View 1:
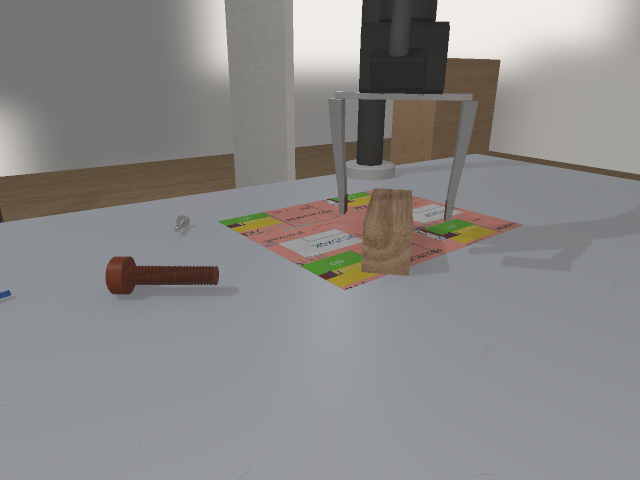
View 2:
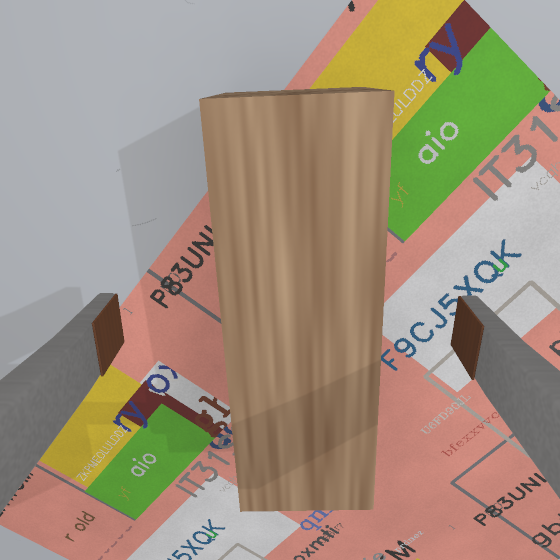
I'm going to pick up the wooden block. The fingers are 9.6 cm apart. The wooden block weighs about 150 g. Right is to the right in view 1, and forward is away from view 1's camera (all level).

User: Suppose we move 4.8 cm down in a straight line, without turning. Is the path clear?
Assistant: No.
